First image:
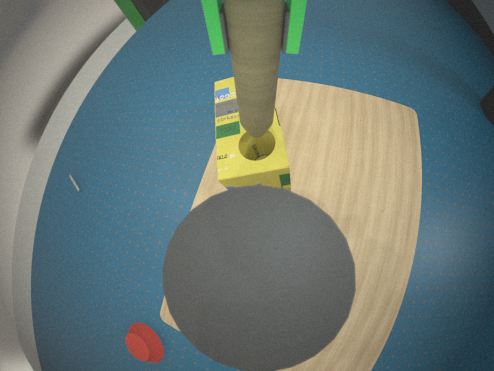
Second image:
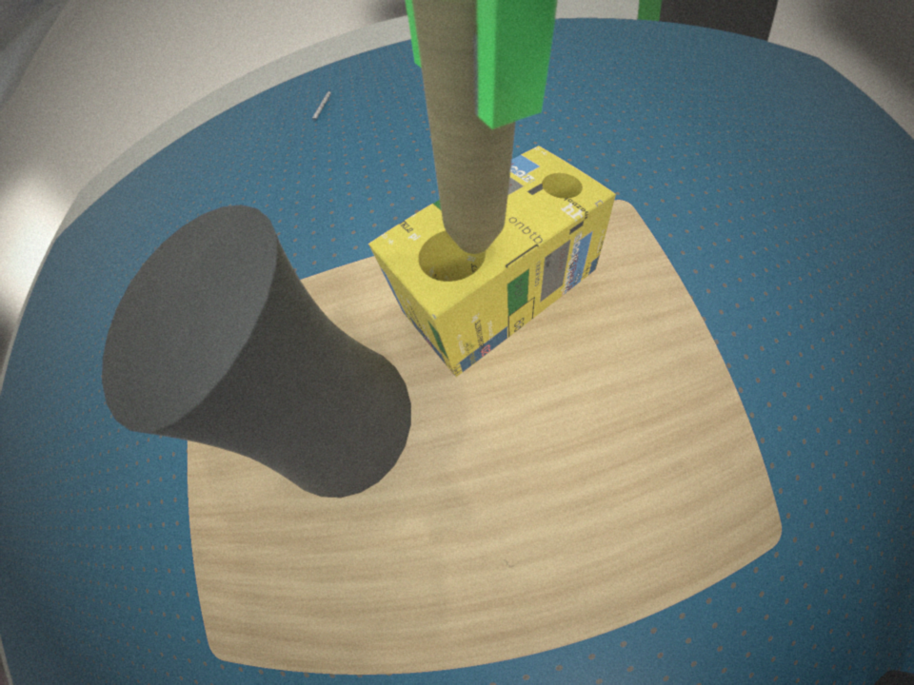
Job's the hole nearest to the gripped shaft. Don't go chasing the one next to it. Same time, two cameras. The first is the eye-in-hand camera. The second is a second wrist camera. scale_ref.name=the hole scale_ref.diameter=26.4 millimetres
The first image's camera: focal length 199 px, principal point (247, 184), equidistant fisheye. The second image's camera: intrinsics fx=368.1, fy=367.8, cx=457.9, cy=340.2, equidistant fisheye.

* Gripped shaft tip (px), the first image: (256, 129)
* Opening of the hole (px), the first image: (256, 143)
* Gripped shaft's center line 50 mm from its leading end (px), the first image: (255, 76)
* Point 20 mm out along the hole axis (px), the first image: (250, 127)
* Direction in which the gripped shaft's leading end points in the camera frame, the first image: [0.04, 0.30, 0.95]
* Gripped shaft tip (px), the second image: (474, 239)
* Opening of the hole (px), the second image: (451, 253)
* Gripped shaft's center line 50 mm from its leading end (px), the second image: (472, 141)
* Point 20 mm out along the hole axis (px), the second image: (443, 217)
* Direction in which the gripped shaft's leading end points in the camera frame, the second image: [0.04, 0.30, 0.95]
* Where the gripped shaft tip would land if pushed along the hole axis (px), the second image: (474, 243)
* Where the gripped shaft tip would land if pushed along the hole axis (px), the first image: (257, 131)
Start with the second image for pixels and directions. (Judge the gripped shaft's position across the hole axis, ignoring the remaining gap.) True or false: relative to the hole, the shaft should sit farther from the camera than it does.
False
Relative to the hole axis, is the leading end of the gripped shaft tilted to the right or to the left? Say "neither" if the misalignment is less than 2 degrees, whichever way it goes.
Left
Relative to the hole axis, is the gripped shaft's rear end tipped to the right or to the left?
Right
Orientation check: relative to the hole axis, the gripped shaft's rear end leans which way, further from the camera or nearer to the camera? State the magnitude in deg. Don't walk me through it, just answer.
Nearer, 10 degrees
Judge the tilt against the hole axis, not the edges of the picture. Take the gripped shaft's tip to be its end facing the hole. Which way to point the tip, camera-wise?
Toward the camera.
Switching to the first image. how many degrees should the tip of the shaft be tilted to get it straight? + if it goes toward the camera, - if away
+3°
